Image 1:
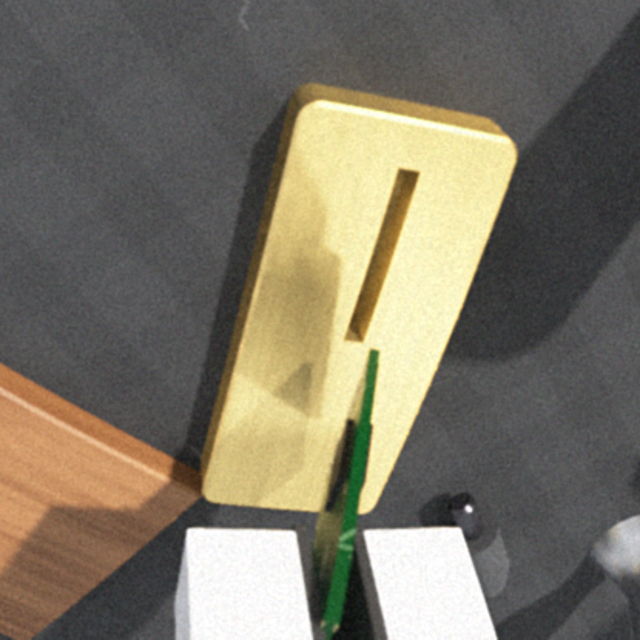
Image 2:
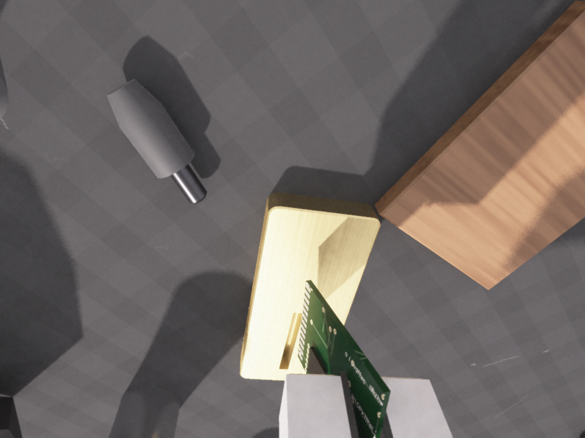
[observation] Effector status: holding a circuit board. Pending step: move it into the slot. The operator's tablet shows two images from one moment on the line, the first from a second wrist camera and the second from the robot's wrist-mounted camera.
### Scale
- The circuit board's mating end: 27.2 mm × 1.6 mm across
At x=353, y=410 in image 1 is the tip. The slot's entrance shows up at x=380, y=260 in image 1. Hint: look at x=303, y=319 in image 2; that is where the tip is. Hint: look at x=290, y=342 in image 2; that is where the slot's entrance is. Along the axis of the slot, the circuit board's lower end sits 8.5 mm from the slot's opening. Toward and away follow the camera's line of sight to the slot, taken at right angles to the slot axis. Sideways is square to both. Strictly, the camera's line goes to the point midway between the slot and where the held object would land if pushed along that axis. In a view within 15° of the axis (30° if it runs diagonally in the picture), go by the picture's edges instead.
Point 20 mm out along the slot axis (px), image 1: x=414, y=344
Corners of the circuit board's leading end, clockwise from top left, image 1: x=369, y=346, x=381, y=348, x=338, y=464, x=328, y=462
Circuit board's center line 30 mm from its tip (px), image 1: x=321, y=588
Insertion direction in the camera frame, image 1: [-0.02, -0.47, 0.88]
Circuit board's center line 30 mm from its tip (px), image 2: x=350, y=399
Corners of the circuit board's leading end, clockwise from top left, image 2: x=305, y=280, x=310, y=279, x=302, y=354, x=297, y=355
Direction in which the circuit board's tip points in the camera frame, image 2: [-0.33, -0.39, 0.86]
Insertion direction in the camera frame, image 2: [-0.07, -0.54, 0.84]
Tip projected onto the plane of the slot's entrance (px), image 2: x=301, y=298
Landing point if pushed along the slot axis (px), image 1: x=343, y=374

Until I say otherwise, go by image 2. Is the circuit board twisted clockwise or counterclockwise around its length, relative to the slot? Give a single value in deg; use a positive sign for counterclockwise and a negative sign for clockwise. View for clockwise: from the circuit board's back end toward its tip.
4

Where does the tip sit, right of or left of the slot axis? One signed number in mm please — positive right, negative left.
5

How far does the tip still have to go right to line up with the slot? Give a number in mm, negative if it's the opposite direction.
-5

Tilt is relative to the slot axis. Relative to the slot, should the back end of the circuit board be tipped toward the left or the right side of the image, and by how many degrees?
Toward the left side, 16 degrees

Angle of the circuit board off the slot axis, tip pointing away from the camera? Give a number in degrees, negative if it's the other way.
7

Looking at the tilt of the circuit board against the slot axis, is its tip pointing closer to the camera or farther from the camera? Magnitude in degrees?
Farther, 7°

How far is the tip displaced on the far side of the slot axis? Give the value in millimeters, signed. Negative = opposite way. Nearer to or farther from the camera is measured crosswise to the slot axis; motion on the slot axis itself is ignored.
-20

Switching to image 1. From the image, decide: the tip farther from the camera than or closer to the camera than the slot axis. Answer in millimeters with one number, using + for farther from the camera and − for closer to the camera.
18
